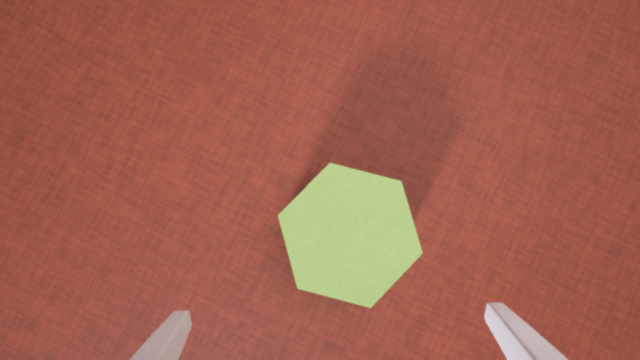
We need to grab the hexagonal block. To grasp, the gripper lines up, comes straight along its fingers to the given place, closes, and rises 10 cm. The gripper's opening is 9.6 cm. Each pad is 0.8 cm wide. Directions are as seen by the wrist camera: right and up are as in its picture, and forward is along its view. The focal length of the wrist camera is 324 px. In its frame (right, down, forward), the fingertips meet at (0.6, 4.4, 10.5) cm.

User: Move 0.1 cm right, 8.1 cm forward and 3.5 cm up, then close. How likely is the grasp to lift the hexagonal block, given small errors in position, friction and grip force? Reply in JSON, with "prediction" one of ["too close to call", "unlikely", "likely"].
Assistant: {"prediction": "too close to call"}

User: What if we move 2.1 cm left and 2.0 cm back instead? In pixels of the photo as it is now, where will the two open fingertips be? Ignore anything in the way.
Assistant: (81, 350) and (446, 341)

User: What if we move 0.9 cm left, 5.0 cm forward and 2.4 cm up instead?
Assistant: (213, 222) and (413, 217)
